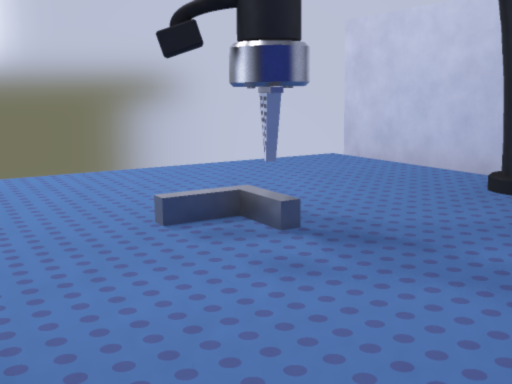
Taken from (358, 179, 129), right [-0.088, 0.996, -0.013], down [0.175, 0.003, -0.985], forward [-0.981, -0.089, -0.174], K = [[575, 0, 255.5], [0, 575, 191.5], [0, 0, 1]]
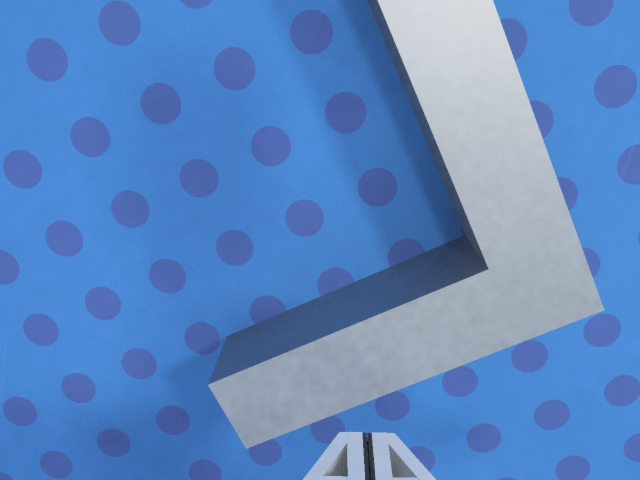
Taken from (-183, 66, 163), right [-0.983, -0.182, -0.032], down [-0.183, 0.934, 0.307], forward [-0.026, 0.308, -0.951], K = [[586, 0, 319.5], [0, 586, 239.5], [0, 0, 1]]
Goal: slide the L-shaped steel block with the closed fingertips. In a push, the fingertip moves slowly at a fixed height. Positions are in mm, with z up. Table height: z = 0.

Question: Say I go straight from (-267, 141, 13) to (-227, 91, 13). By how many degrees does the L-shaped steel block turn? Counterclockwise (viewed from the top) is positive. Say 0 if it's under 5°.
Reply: 24
